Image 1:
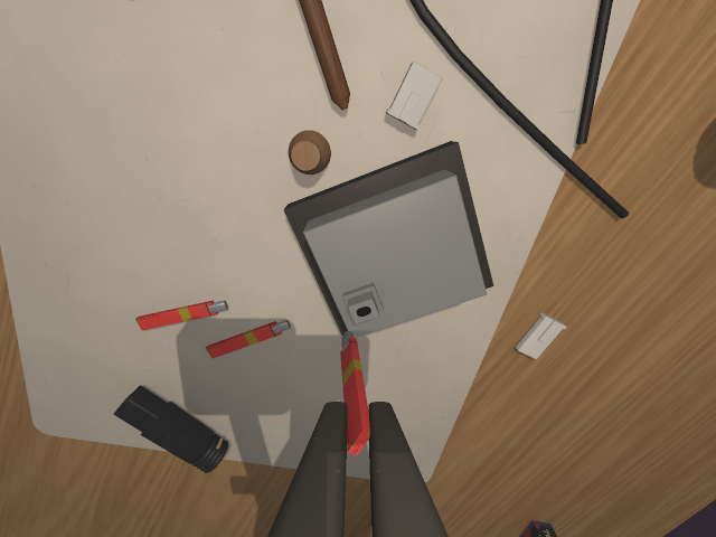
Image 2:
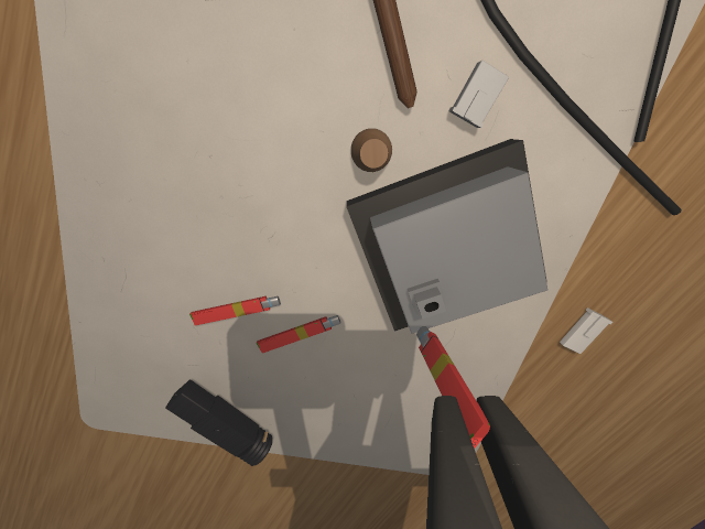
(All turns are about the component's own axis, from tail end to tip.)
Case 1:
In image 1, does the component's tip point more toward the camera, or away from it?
Away
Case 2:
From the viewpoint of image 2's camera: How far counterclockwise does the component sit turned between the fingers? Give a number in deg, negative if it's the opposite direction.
-30
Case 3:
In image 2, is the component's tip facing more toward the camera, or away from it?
Away
